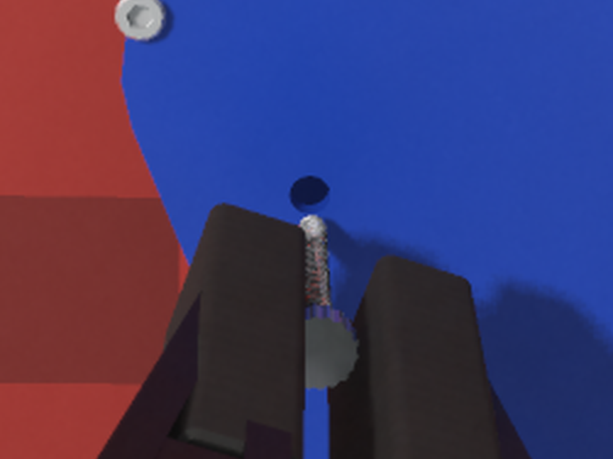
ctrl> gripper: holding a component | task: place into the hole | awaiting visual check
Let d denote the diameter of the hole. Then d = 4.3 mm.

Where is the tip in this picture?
(312, 227)
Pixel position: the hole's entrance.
(309, 194)
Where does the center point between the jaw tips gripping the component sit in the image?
(317, 310)
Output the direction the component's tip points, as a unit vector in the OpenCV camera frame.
[-0.02, -0.25, 0.97]
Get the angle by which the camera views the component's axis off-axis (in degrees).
25 deg
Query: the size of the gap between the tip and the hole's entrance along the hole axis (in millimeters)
2.0 mm
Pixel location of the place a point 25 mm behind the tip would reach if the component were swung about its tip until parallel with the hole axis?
(317, 345)
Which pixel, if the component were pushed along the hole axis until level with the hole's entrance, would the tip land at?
(312, 219)
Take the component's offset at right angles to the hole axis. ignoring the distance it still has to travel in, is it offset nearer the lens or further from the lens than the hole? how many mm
further from the lens, 2.8 mm
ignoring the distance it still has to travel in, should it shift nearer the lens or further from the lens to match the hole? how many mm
nearer the lens, 2.8 mm
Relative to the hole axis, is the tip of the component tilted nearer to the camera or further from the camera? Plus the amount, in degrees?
0 deg
